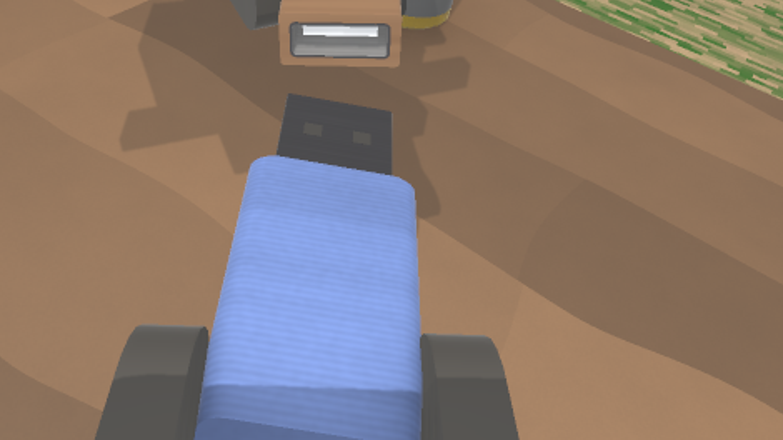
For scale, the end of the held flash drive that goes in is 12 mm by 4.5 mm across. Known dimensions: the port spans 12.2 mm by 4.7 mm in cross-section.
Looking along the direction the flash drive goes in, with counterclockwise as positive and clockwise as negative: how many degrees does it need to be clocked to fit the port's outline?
10°
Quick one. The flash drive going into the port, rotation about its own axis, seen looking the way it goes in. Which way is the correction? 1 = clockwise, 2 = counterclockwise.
2
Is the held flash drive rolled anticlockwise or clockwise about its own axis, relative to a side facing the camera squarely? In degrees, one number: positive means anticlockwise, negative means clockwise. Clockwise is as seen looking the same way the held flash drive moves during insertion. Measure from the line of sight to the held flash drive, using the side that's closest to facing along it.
-6
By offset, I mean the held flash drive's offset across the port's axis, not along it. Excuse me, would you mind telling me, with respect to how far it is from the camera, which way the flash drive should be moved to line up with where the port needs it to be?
Nearer the camera
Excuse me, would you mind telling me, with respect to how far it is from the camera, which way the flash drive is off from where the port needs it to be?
Too far from the camera
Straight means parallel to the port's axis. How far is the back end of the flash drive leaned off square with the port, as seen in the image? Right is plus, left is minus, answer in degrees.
-2°
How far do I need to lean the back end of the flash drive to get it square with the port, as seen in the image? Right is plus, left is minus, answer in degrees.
2°
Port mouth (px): (340, 40)
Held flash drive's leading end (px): (336, 116)
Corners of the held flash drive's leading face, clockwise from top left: (287, 91), (392, 110), (384, 140), (282, 122)
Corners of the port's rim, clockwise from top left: (291, 24), (388, 26), (387, 56), (292, 54)
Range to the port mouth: 9.5 cm
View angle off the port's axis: 34°
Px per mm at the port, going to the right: 7.8
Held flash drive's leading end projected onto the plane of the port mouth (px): (340, 50)
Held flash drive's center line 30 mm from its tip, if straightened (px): (324, 358)
